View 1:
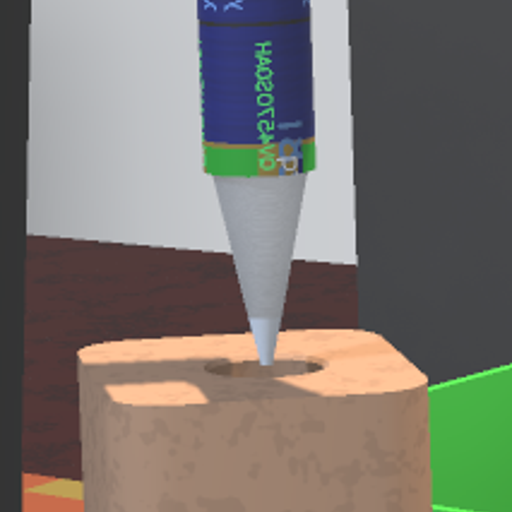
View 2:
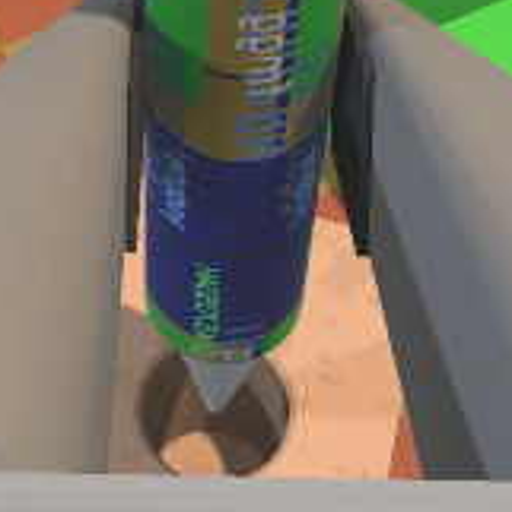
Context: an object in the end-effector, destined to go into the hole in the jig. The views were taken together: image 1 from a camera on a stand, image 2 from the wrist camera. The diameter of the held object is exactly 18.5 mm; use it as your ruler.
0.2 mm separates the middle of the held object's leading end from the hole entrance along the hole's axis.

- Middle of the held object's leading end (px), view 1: (266, 364)
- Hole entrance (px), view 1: (266, 365)
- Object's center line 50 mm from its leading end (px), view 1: (255, 63)
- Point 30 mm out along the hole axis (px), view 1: (260, 185)
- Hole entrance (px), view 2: (215, 405)
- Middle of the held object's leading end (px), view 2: (215, 405)
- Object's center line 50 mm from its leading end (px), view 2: (229, 212)
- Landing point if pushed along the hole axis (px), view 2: (215, 406)
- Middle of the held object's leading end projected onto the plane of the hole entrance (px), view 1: (266, 365)
